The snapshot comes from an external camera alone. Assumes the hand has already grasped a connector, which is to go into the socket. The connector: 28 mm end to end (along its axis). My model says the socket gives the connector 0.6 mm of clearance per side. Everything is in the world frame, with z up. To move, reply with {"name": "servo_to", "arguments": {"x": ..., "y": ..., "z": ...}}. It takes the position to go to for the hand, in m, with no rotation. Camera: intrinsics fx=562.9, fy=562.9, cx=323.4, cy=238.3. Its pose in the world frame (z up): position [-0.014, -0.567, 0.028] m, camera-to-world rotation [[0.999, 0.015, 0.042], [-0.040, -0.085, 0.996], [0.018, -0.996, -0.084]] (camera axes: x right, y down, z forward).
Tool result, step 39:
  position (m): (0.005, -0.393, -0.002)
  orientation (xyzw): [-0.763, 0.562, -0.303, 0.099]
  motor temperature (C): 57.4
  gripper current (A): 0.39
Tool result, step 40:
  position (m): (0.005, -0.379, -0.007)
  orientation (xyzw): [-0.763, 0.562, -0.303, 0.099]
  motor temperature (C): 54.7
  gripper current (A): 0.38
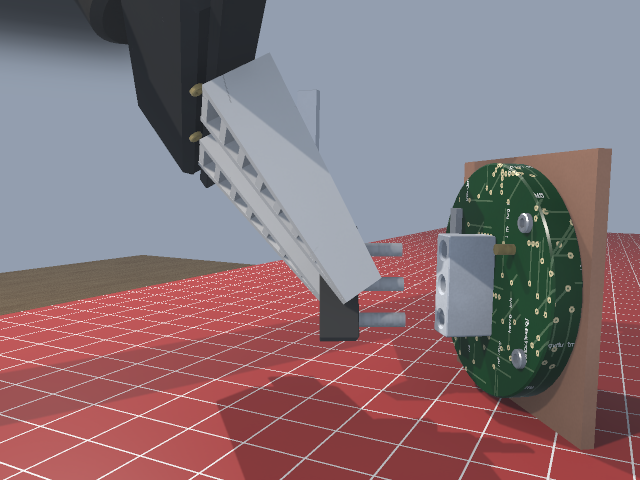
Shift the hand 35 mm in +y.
{"name": "servo_to", "arguments": {"x": 0.005, "y": -0.344, "z": -0.007}}
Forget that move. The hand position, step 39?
(0.005, -0.393, -0.002)
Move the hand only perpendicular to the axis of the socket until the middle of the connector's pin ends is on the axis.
{"name": "servo_to", "arguments": {"x": 0.005, "y": -0.376, "z": -0.008}}
